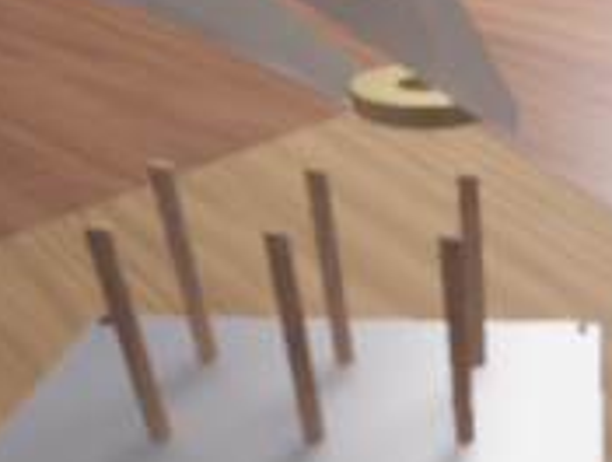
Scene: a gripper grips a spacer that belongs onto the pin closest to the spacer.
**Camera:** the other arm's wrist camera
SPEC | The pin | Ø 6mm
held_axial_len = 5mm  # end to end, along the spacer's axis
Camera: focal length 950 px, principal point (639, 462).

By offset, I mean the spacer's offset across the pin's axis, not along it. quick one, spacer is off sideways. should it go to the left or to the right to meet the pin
to the right
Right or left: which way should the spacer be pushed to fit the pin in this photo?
It should be pushed to the right.
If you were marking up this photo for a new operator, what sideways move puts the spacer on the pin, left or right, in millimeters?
Right, 2.8 mm
